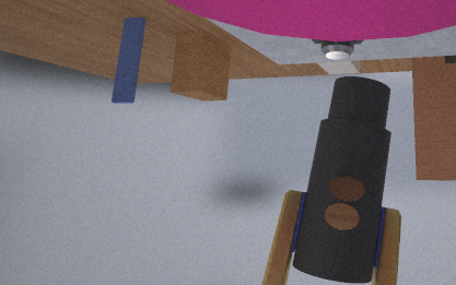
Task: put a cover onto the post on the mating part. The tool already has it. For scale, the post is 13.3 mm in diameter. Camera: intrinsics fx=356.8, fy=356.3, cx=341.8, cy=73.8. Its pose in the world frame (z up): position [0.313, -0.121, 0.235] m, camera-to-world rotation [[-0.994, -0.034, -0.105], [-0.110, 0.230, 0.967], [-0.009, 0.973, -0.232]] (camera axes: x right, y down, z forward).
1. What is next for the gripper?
Tilt the cover's back end 9° right, pivoting on its leading end. Shift the cover 10.2 mm left and 6.5 mm towards the camera. Then push it straight on.
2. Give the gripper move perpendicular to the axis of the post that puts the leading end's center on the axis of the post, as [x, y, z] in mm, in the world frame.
[10.9, -5.1, -0.5]
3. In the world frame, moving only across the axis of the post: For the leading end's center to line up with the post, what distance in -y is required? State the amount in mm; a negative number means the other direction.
5.1
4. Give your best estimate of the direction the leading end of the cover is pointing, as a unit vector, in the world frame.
[-0.17, 0.07, -0.98]
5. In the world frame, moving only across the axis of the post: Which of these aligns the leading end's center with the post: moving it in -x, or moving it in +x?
+x
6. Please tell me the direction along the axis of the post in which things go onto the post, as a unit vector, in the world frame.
[-0.01, 0.08, -1.00]
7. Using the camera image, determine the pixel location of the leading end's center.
[362, 85]
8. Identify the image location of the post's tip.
[337, 55]
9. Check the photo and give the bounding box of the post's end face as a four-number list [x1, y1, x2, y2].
[325, 51, 348, 59]
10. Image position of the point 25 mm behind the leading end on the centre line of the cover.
[352, 147]
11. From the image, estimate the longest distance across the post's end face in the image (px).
23
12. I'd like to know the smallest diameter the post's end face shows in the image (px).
8
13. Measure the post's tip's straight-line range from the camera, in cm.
14.2 cm
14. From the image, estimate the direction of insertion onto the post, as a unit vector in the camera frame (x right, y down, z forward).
[0.01, -0.95, 0.31]
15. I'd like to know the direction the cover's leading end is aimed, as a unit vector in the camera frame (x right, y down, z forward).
[0.17, -0.93, 0.31]
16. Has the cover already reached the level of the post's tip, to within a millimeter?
No
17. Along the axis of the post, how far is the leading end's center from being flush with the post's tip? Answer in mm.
10.6 mm
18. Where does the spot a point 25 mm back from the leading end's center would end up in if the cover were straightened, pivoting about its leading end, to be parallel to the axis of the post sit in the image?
[363, 148]
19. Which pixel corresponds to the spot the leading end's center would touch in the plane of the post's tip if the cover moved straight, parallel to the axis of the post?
[362, 61]
